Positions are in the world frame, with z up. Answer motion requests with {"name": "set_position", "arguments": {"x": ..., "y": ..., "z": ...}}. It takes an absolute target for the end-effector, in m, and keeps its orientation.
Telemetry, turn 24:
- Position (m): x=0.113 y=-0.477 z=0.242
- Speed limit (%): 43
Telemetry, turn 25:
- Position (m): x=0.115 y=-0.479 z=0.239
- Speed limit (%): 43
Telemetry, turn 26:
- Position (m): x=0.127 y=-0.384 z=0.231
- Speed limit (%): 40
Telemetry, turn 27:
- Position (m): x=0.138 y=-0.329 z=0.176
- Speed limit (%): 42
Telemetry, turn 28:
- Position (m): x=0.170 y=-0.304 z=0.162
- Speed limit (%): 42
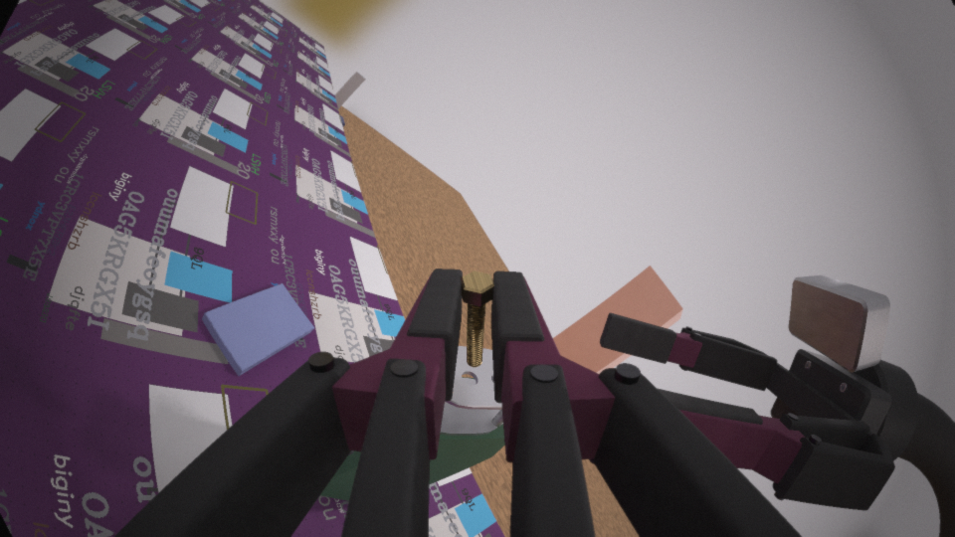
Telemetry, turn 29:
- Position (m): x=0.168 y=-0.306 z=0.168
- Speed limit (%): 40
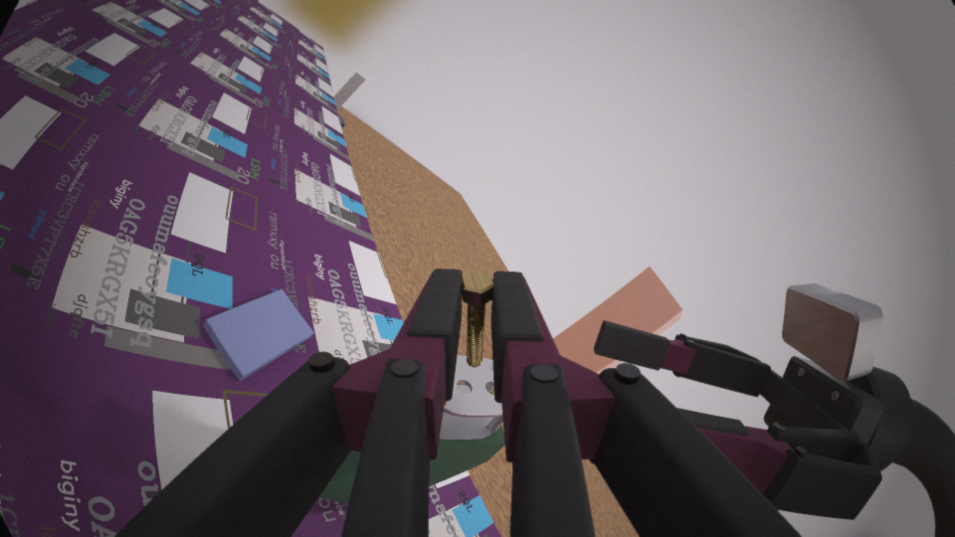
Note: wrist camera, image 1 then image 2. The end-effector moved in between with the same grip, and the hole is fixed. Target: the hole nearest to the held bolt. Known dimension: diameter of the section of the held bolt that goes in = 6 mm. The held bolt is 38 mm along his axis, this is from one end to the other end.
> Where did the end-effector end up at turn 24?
x=0.113 y=-0.477 z=0.242
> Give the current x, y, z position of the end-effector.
x=0.168 y=-0.306 z=0.168
